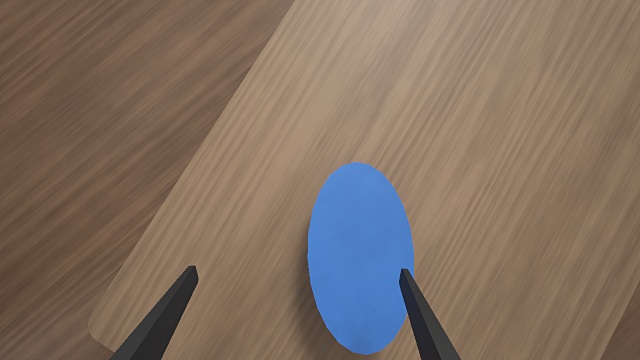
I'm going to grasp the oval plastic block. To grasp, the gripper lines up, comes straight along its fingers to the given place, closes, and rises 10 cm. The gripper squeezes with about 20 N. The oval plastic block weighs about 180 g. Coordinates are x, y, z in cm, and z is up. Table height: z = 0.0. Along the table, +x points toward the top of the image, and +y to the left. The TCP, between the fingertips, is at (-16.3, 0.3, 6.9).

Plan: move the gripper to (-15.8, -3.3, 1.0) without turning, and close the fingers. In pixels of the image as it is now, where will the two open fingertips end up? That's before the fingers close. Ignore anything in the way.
(285, 243) and (425, 244)

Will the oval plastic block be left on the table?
No.

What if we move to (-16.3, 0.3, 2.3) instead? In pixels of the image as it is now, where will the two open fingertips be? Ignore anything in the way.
(229, 253) and (379, 255)

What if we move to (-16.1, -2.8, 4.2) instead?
(269, 256) and (437, 258)

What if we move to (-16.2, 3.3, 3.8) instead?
(171, 256) and (335, 258)

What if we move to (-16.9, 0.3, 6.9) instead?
(196, 283) and (400, 286)

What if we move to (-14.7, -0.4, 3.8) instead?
(232, 232) and (394, 234)

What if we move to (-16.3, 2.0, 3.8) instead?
(193, 258) and (357, 260)
